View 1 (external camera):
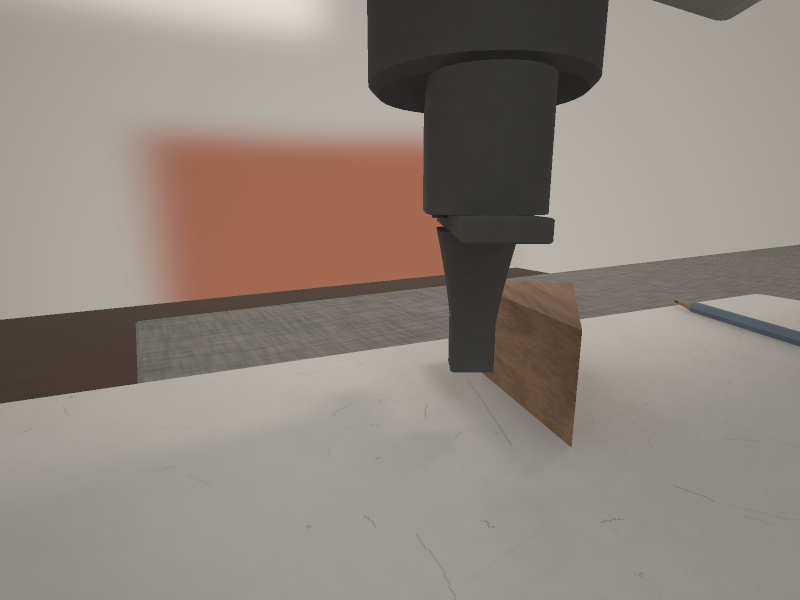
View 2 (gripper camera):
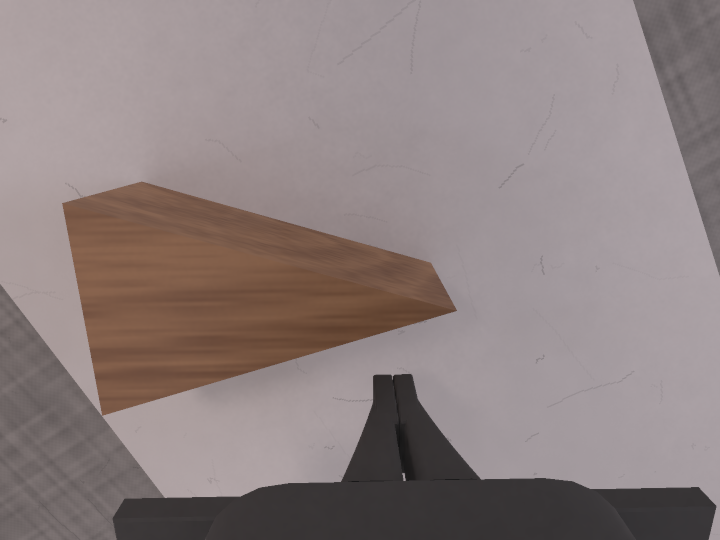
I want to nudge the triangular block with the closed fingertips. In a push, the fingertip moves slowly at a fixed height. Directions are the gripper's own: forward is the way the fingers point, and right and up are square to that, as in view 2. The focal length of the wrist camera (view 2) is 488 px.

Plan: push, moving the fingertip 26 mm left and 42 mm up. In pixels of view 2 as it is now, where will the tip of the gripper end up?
(301, 265)

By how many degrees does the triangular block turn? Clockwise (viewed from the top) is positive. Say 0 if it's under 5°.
-33

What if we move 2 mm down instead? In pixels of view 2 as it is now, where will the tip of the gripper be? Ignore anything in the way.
(392, 402)

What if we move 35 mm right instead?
(506, 394)

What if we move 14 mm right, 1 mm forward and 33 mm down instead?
(434, 483)
